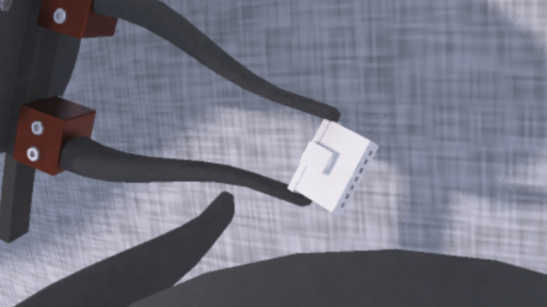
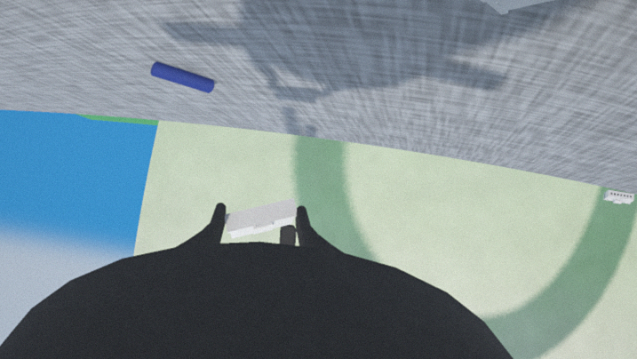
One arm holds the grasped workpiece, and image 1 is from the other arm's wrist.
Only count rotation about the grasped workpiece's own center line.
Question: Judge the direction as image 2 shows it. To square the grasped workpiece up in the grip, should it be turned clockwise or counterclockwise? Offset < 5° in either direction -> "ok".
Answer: clockwise
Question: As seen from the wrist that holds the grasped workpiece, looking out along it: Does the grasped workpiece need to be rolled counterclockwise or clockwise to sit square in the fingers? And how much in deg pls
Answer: clockwise, 16°
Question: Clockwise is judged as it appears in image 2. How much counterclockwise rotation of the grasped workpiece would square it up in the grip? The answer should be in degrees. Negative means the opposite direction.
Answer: -16
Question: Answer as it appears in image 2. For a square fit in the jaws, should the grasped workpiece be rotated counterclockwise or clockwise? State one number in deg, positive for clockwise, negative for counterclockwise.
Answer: +16
